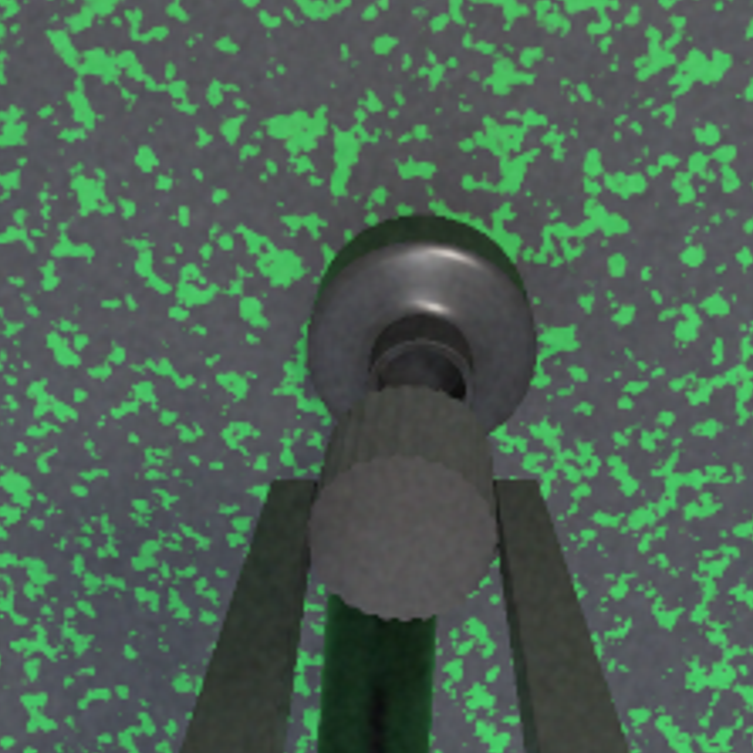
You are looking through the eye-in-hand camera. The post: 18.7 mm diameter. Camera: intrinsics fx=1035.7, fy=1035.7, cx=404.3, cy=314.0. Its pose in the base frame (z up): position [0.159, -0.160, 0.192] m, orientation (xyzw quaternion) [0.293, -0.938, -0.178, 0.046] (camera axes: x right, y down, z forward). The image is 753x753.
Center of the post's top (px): (421, 391)
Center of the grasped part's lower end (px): (409, 460)
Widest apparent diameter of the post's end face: 109 px
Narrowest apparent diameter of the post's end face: 98 px
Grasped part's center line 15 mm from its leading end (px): (404, 511)
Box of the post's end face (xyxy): [366, 340, 475, 439]
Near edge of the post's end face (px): (422, 340)
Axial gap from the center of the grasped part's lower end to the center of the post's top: 19.2 mm
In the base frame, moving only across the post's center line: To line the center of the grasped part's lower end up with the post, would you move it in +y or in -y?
-y
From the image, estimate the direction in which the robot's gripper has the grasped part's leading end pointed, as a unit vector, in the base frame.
[-0.04, 0.00, -1.00]
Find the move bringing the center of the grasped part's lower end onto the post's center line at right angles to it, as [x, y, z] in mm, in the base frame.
[0.1, -3.3, 0.0]
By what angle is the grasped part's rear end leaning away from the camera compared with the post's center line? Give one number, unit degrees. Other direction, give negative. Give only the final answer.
-1.0
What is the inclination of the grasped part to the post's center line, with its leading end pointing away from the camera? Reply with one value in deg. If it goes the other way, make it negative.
+1.0
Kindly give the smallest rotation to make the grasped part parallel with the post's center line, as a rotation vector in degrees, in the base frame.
[0, -2, 0]
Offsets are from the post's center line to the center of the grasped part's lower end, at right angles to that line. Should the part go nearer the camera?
Yes
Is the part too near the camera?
No
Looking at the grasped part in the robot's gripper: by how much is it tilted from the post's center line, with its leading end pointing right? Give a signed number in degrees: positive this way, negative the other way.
+1.8
